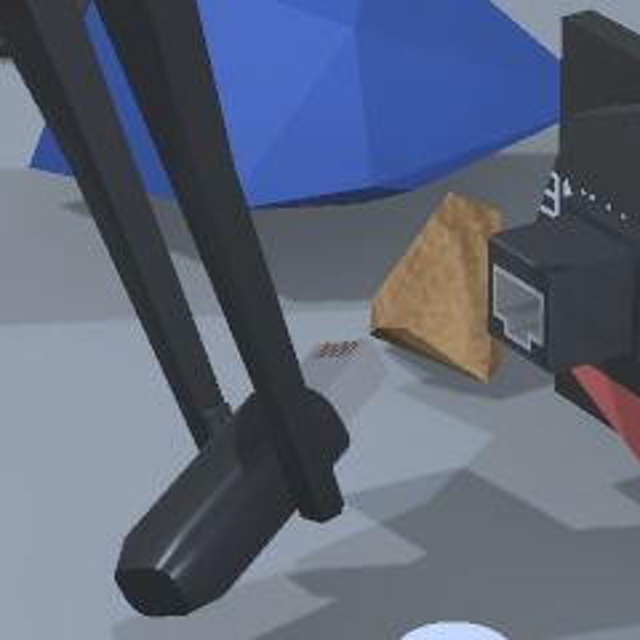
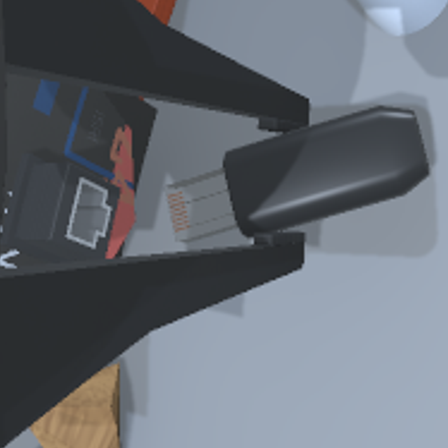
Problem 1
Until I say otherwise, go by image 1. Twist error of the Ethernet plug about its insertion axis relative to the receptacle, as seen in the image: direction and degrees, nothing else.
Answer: counterclockwise 18.6°
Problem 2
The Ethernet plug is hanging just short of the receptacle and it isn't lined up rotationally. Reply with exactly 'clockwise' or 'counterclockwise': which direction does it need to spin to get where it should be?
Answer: clockwise
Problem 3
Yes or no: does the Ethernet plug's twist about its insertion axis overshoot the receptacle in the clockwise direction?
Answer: No
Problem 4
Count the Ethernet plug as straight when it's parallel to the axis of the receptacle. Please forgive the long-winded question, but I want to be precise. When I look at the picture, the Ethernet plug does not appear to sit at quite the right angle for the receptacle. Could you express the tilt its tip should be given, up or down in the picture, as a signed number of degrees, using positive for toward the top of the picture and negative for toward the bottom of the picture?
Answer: -26.9°
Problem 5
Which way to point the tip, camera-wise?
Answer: Toward the camera.
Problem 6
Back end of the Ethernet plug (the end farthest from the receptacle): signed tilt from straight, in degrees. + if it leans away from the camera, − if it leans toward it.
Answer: -11.2°
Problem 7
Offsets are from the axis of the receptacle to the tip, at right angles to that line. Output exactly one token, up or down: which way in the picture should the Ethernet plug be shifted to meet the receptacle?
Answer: up
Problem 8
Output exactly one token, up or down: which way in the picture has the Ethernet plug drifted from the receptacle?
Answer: down
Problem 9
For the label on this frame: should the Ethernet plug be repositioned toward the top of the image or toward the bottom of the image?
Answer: Top
